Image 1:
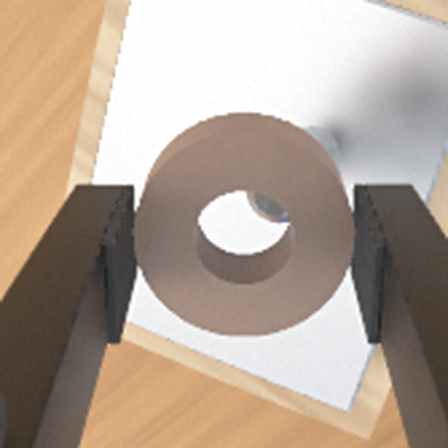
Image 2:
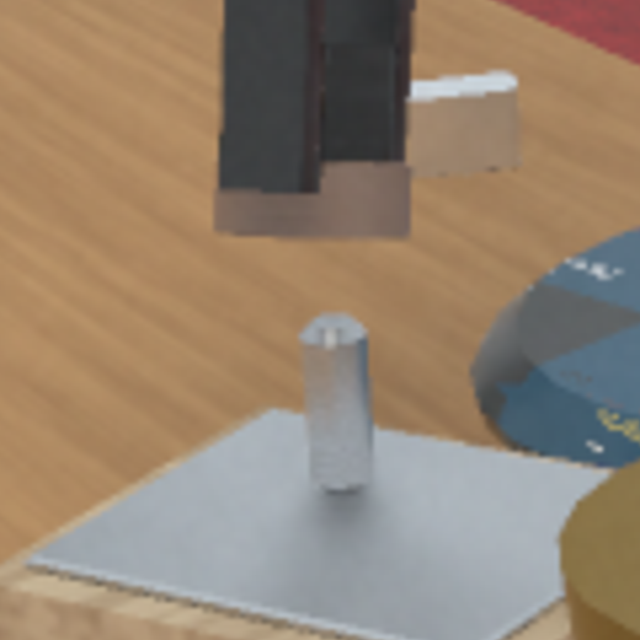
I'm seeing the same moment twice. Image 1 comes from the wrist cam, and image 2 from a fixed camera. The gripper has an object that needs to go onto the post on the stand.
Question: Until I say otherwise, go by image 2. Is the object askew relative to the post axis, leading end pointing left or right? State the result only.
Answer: left
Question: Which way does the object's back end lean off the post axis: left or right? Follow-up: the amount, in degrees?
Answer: right, 7°
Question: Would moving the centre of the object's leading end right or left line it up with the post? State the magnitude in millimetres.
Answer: right, 1.9 mm
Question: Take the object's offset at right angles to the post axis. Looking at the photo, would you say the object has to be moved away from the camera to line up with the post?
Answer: No
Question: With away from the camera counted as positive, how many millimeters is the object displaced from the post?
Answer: 0.6 mm
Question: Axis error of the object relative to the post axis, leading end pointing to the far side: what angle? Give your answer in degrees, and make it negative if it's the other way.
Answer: -17
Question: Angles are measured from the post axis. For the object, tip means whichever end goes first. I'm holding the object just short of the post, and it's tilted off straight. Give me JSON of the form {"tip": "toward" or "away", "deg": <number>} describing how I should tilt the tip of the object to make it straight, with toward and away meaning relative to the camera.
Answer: {"tip": "away", "deg": 17}
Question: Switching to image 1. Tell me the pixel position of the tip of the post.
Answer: (272, 197)
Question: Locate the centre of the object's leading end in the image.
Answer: (244, 211)
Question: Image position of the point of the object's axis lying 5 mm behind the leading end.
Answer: (244, 225)
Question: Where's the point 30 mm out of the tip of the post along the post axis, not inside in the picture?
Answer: (188, 286)
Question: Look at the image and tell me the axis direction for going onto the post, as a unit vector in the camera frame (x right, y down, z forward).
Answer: [0.32, -0.27, 0.91]
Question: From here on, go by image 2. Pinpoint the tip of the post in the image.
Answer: (331, 321)
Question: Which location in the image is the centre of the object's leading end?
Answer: (310, 235)
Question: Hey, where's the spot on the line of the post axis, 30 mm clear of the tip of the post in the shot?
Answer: (315, 94)
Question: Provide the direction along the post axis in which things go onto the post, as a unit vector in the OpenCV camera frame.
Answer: [0.12, 0.89, 0.45]
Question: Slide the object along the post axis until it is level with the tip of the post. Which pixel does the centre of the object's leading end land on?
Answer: (316, 320)
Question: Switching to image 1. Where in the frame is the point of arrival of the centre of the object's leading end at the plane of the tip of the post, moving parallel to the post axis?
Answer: (271, 182)
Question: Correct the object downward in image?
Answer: Yes
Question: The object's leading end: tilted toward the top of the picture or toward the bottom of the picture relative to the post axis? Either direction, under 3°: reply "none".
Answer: none
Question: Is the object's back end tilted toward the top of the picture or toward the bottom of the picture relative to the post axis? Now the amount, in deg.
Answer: 0°
